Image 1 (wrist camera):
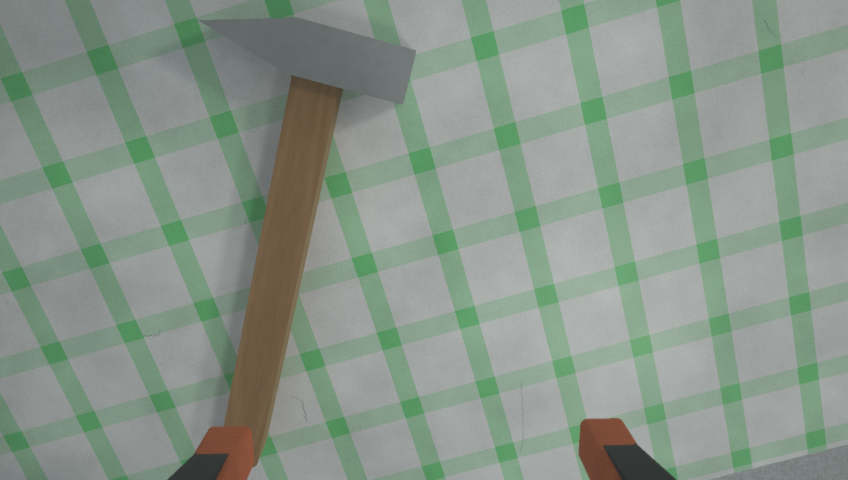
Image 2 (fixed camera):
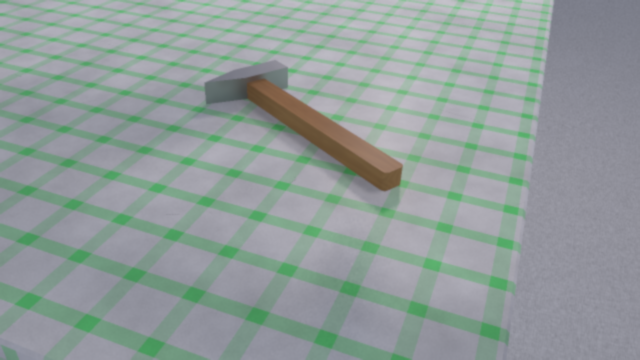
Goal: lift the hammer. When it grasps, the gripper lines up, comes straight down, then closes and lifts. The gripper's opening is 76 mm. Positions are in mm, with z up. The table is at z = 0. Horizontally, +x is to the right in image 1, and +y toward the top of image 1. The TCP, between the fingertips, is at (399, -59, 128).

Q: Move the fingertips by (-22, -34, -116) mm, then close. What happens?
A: A finger hits the hammer on the way in.

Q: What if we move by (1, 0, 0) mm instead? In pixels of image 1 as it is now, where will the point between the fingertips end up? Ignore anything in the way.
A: (419, 441)

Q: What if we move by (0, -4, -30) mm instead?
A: (416, 388)

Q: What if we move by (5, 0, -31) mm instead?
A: (432, 375)

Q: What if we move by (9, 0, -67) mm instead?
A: (442, 325)
